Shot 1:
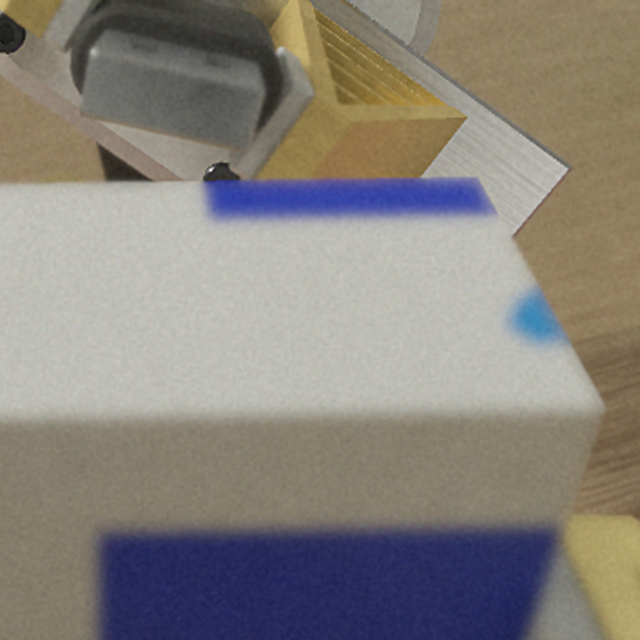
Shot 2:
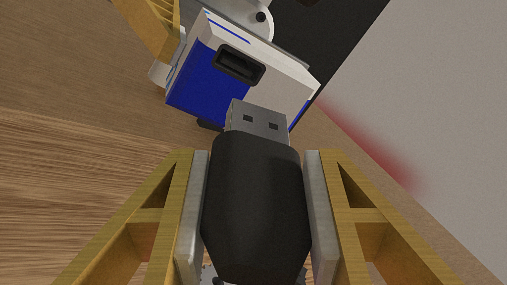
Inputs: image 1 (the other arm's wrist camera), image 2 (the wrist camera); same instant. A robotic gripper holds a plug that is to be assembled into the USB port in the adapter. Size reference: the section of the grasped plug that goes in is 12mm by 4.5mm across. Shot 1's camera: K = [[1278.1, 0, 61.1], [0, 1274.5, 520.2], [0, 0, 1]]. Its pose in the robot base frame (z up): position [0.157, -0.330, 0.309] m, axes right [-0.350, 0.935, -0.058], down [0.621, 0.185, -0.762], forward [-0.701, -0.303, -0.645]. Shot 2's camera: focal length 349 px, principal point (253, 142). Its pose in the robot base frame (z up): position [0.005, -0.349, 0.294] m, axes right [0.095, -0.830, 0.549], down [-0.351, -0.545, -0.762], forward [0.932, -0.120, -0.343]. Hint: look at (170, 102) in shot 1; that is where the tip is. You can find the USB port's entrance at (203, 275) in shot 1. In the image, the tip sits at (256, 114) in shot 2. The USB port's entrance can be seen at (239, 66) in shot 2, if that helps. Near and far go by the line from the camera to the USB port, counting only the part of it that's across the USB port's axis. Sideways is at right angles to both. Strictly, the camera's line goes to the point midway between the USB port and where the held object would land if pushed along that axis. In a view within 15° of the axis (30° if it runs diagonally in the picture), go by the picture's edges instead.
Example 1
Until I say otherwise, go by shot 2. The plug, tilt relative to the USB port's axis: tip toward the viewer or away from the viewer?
Toward
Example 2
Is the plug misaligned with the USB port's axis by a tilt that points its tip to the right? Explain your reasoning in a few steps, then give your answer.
Tip at (256, 114)
30 mm back along its center line: (256, 235)
If it were straight, that would be at (302, 211)
The difference has a component of 52.6 px to the left
At about 7.09 px/mm, that's 52.6 / 7.09 = 7.4 mm
Its back end leans asin(7.4 / 30) = 14° that way, so its tip points to the right
Final answer: Yes
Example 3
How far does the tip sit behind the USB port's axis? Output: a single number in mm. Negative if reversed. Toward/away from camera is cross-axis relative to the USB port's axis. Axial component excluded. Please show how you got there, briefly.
Shot 2: tip at (256, 114), USB port at (239, 66)
Shot 1: tip at (170, 102), USB port at (203, 275)
Let g be the gap along the axis, d the offset away from shot 2's camera, and s the offset to the right in shot 2
s ≈ -1.4 mm
In shot 2 it looks 10.4 mm out along the axis: 0.36 g + 0.93 d + 0.02 s = 10.4
In shot 1 it looks 11.9 mm out along the axis: 0.51 g - 0.34 d + 0.79 s = 11.9
Solving: g = 26.2 mm, d = 1.1 mm
Final answer: 1.1
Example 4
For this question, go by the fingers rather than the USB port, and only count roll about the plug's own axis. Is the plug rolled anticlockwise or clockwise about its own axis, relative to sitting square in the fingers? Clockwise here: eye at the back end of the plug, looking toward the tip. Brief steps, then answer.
Across its tip, its midline runs from (229, 105) to (282, 122)
Square in the fingers, that would run from (227, 114) to (285, 114)
So it's rolled about 21° clockwise
Final answer: Clockwise
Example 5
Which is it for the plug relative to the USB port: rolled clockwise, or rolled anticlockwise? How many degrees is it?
Anticlockwise, 12°
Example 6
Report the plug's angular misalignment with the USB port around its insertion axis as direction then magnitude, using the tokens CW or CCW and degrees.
CCW 12
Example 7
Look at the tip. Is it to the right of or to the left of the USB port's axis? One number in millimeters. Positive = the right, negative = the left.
-1.4
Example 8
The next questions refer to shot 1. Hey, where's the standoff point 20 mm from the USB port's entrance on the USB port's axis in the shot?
(177, 116)
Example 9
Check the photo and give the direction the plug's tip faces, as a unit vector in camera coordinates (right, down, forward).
[-0.11, 0.46, -0.88]
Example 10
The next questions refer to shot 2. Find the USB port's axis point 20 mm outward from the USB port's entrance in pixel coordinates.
(254, 95)
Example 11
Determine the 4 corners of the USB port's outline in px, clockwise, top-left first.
(223, 46), (263, 68), (253, 84), (213, 63)
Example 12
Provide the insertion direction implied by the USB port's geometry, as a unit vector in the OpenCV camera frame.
[-0.20, -0.51, 0.83]
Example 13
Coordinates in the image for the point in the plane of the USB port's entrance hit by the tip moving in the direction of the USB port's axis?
(236, 71)
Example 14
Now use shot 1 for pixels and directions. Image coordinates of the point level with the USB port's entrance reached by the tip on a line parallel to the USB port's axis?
(202, 303)
